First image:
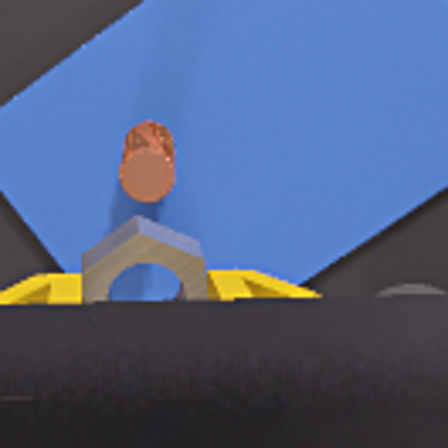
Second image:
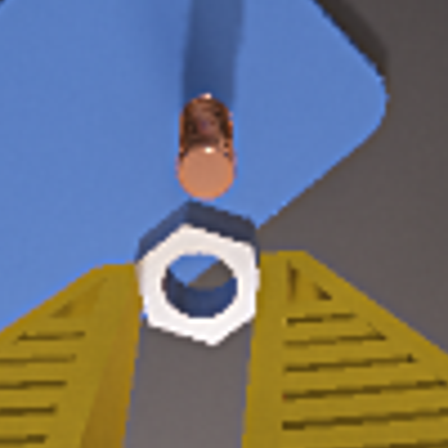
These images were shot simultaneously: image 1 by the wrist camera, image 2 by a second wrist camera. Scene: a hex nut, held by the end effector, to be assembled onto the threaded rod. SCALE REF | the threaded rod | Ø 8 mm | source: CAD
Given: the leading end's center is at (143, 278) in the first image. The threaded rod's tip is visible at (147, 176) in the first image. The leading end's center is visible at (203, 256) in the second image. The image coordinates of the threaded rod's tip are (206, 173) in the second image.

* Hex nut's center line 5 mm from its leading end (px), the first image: (145, 294)
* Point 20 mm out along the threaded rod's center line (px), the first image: (144, 217)
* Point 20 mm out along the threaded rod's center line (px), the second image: (207, 239)
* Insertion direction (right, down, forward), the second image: [-0.05, -0.34, 0.94]
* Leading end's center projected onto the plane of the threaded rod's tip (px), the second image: (202, 149)
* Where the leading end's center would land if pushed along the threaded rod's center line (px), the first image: (148, 201)
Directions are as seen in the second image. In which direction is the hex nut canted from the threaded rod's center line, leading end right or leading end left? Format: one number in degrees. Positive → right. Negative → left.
3.9
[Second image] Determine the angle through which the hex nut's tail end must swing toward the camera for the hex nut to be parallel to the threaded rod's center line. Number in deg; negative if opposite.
0.7
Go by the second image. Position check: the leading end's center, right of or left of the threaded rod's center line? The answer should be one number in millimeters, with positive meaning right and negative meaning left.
-0.5
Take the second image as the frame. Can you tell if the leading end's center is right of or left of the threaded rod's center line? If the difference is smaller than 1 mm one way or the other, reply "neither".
neither
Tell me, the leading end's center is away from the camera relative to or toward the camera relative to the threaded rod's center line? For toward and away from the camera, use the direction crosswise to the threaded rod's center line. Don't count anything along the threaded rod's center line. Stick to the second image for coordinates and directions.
Toward
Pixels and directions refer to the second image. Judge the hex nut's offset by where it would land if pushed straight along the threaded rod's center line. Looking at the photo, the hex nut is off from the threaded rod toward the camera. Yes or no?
Yes
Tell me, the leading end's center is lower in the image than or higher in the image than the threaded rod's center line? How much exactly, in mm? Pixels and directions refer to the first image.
3.5 mm lower
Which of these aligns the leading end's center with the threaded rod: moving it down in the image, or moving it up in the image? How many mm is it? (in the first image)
3.5 mm up
